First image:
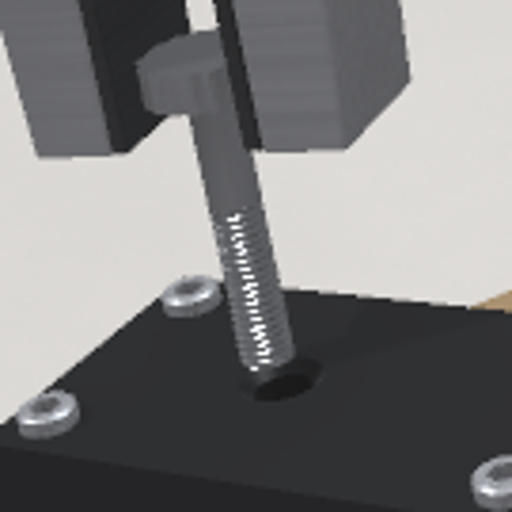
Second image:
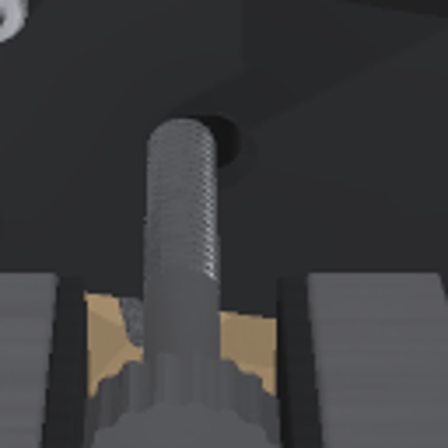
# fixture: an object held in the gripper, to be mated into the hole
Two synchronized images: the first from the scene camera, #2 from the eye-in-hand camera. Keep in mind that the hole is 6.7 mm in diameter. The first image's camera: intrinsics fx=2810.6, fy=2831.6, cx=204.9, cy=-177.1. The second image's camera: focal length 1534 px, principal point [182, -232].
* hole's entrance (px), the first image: [281, 379]
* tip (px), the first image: [268, 358]
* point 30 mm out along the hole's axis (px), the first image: [218, 119]
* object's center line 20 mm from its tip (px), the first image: [231, 184]
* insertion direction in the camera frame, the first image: [0.22, 0.94, 0.26]
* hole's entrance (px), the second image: [205, 152]
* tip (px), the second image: [181, 143]
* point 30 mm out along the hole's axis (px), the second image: [208, 436]
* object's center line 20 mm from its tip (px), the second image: [181, 313]
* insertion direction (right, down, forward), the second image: [0.01, -0.47, 0.88]
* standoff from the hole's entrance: 1 mm
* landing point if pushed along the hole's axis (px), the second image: [181, 133]
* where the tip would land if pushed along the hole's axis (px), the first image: [271, 369]
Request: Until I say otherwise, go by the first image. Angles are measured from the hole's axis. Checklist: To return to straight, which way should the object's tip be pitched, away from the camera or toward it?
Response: The tip should be pitched 2° away from the camera.
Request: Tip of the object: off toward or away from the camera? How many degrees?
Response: Toward, 2°
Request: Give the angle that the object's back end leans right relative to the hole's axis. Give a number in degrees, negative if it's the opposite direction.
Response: 1
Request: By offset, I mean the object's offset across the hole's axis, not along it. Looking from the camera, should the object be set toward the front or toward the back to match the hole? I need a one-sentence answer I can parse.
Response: It should be set toward the front.
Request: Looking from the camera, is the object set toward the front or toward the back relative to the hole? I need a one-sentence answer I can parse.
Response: It is set toward the back.
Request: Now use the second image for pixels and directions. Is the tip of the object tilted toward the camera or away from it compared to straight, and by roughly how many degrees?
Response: Away from the camera, 2°
